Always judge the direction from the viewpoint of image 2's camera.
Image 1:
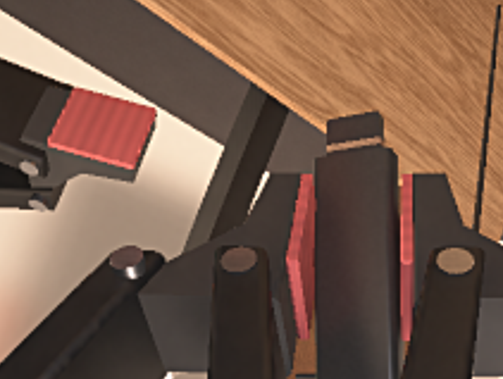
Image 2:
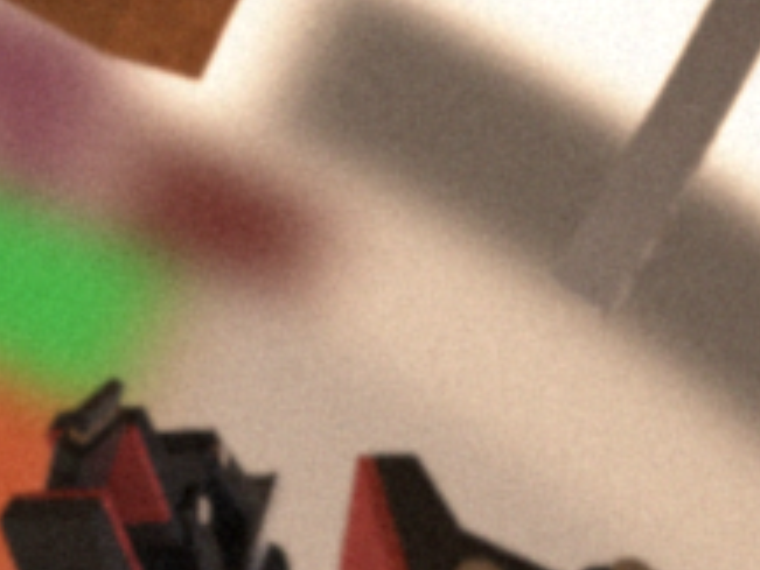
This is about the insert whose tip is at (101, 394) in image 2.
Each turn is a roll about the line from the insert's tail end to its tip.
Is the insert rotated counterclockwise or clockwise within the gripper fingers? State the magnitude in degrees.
Clockwise, 17 degrees

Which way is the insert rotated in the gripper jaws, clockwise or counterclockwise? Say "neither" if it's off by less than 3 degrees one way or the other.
Clockwise
